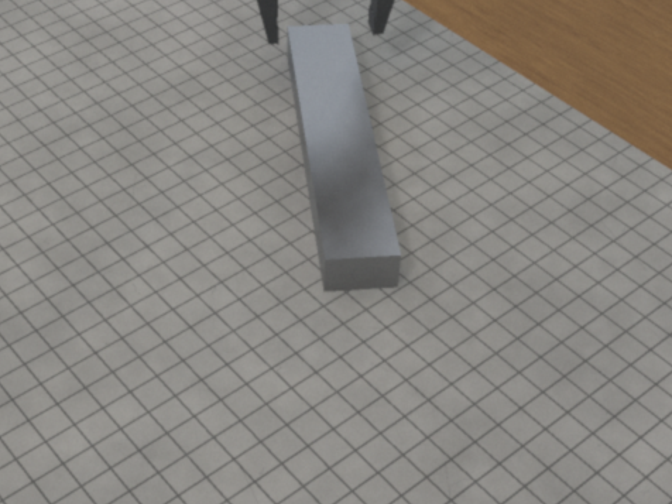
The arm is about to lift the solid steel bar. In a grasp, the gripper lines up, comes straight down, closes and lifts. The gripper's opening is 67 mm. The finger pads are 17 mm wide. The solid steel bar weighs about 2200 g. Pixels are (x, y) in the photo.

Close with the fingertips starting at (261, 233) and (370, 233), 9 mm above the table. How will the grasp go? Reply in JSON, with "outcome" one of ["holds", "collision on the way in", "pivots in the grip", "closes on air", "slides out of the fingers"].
{"outcome": "collision on the way in"}
